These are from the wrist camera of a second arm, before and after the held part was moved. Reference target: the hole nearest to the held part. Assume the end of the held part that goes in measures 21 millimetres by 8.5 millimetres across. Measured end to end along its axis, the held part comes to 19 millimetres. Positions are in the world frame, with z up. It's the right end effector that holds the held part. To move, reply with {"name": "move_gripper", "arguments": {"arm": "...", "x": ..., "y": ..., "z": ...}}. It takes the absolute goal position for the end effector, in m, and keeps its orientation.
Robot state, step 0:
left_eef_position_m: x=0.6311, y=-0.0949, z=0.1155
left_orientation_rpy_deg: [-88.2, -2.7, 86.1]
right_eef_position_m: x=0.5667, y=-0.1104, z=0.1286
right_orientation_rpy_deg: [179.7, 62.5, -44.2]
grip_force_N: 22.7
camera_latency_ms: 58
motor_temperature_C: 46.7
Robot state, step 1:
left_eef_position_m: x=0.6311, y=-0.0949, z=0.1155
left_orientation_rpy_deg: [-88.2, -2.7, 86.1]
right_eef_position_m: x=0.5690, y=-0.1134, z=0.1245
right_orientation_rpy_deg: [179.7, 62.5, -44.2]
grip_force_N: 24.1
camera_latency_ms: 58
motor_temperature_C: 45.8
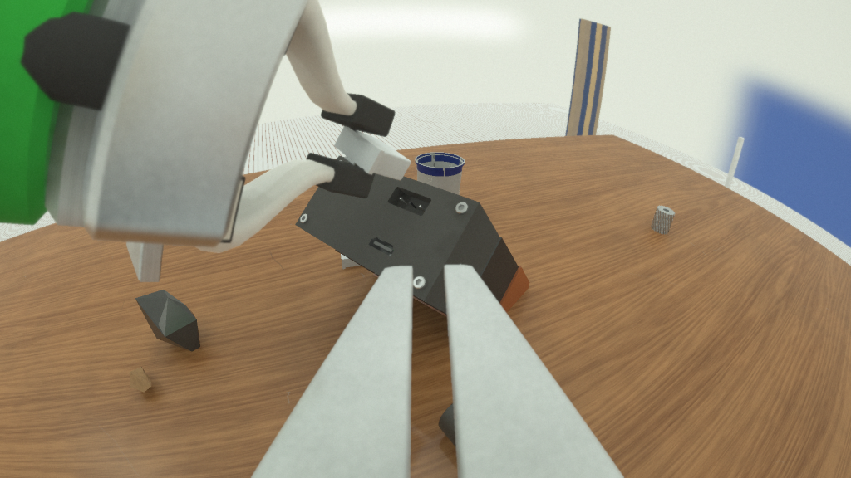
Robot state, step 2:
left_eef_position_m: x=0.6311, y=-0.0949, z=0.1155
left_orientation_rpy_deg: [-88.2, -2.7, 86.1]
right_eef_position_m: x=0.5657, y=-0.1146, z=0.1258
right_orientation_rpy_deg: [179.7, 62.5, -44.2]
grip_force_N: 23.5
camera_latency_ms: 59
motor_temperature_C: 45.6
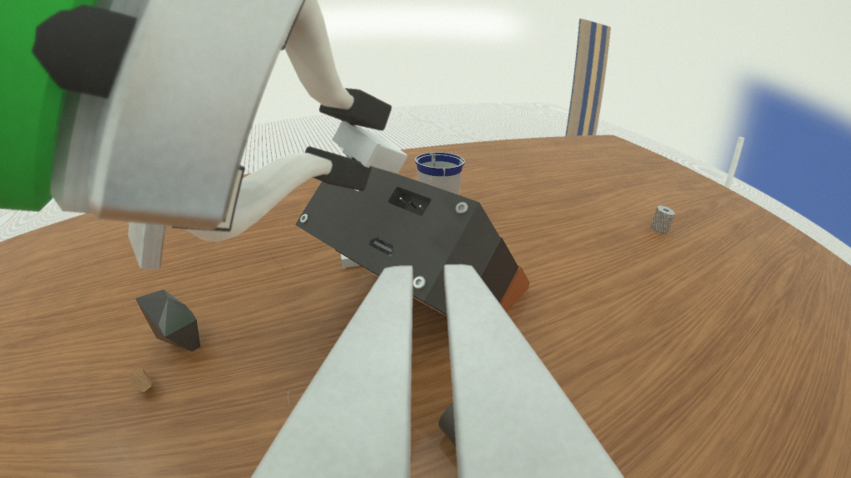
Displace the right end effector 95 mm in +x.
{"name": "move_gripper", "arguments": {"arm": "right", "x": 0.6607, "y": -0.1146, "z": 0.1258}}

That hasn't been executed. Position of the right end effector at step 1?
x=0.5690, y=-0.1134, z=0.1245
